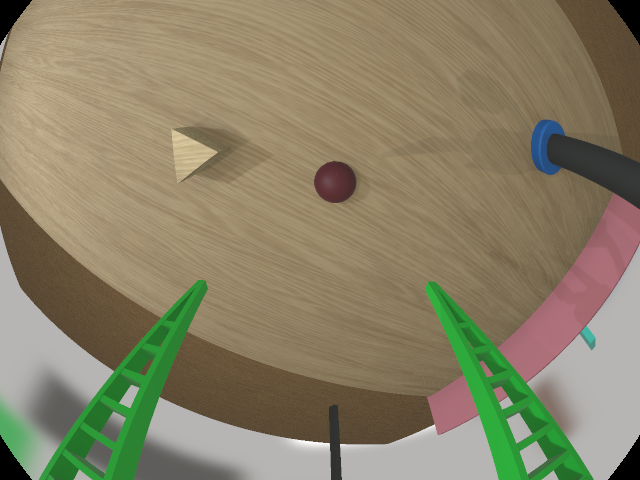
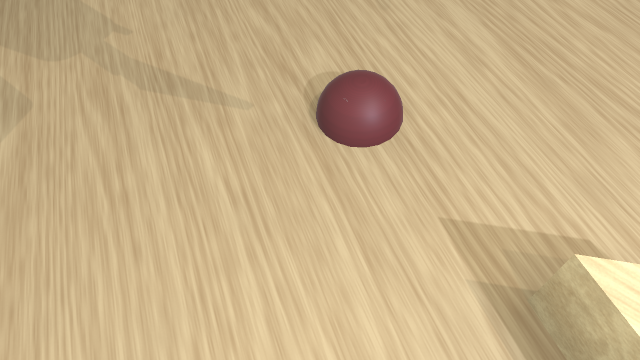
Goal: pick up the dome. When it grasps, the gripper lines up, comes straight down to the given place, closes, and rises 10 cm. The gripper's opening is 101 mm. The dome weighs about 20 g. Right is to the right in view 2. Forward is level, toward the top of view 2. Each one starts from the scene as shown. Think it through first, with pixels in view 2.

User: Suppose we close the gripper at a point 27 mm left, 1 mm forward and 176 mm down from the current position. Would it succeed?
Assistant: Open fingertips: (269, 72) and (421, 156)
Their height above the table: 18 mm
Way in: clear.
The fingers overlap it by 1 mm from their tips.
They meet a corner or a slope.
That's too steep for friction to hold.
Answer: No.

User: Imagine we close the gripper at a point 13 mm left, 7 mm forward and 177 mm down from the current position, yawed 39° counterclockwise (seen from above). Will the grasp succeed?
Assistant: Open fingertips: (271, 105) and (458, 102)
Their height above the table: 16 mm
Way in: clear.
The fingers overlap it by 8 mm from their tips.
They meet a corner or a slope.
That's too steep for friction to hold.
Answer: No.
